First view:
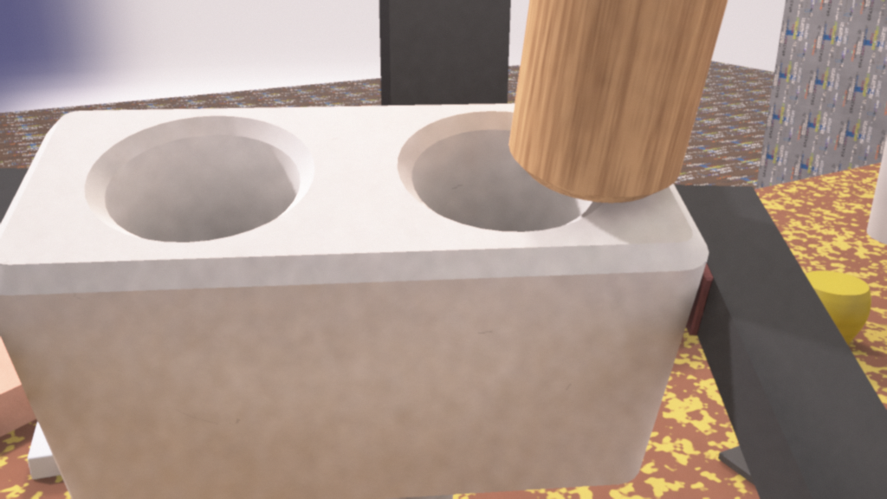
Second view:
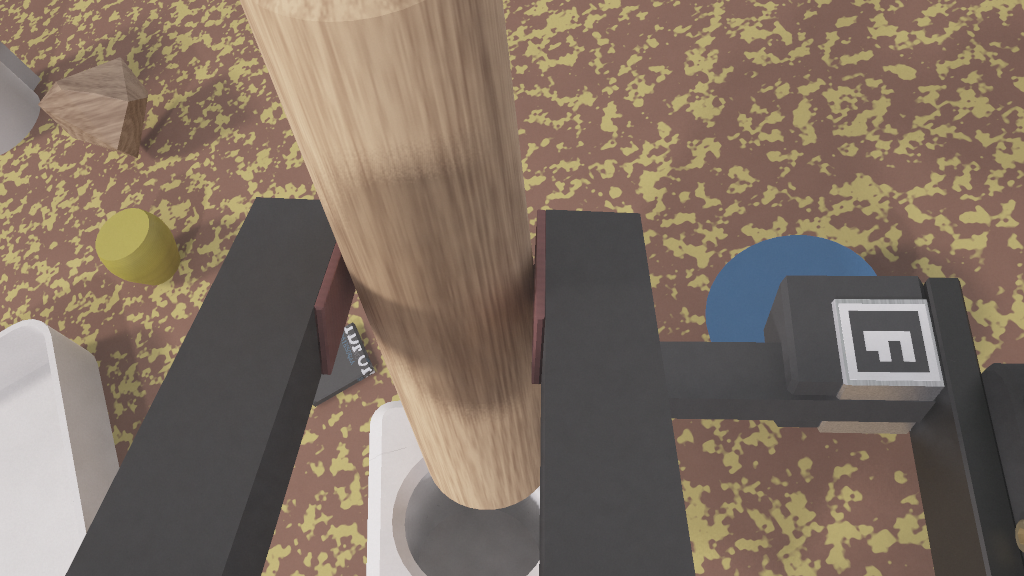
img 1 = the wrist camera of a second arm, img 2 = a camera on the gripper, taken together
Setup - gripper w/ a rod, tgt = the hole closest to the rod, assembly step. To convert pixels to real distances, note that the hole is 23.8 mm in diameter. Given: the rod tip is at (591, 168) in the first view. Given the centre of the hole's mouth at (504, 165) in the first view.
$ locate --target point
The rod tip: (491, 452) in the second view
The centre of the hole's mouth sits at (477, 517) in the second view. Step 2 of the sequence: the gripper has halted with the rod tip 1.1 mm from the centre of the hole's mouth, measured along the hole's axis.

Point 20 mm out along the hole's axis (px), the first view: (520, 16)
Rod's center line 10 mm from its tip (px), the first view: (606, 93)
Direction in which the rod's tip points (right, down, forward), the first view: [-0.08, 0.83, 0.56]
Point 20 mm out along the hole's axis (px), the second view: (475, 474)
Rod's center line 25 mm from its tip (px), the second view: (473, 381)
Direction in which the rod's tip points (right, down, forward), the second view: [0.09, 0.55, 0.83]
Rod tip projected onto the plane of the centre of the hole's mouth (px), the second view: (491, 455)
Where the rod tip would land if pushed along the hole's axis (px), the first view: (589, 175)

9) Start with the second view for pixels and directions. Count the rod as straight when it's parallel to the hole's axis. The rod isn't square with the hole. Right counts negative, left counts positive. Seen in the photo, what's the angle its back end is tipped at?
6°

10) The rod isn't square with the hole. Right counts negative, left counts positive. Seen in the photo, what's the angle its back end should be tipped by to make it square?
-6°

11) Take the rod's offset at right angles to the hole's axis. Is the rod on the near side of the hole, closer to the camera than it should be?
No

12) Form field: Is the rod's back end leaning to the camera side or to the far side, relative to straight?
The back end leans 3° to the far side.

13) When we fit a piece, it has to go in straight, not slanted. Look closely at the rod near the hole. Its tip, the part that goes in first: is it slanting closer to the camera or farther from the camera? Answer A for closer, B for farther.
A

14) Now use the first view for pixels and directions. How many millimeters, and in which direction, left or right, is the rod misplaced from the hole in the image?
10.9 mm, right
